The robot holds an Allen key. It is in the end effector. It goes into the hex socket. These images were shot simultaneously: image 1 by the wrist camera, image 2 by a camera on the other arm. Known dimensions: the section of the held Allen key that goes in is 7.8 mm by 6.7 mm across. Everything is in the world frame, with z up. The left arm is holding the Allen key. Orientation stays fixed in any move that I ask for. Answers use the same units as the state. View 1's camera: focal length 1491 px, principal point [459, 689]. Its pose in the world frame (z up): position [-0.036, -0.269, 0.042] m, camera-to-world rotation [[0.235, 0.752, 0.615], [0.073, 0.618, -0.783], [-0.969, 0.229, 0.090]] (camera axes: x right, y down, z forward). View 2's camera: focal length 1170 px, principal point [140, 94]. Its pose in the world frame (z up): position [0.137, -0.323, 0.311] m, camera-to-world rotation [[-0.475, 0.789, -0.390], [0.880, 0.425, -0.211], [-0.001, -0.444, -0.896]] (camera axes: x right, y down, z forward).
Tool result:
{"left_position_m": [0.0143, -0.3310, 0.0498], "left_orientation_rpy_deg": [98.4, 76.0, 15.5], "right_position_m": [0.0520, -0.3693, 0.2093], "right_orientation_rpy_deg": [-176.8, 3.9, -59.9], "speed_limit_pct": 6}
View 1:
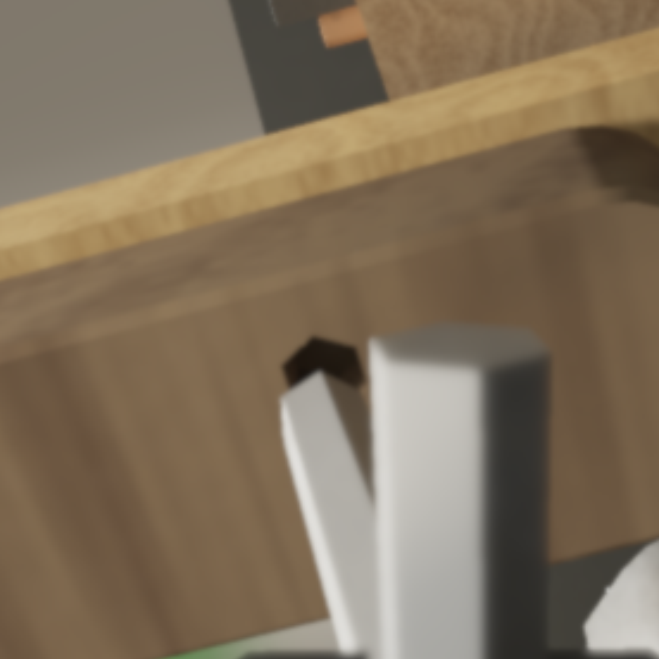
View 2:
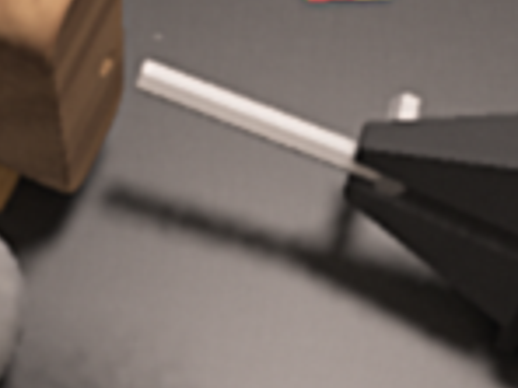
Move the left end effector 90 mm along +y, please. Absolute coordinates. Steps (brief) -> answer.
Now at [0.0143, -0.3310, 0.0498]
Move by [0.0000, 0.0900, 0.0000]
x: 0.0143 + 0.0000 = 0.0143
y: -0.3310 + 0.0900 = -0.2410
z: 0.0498 + 0.0000 = 0.0498
=> [0.0143, -0.2410, 0.0498]
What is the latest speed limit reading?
6%
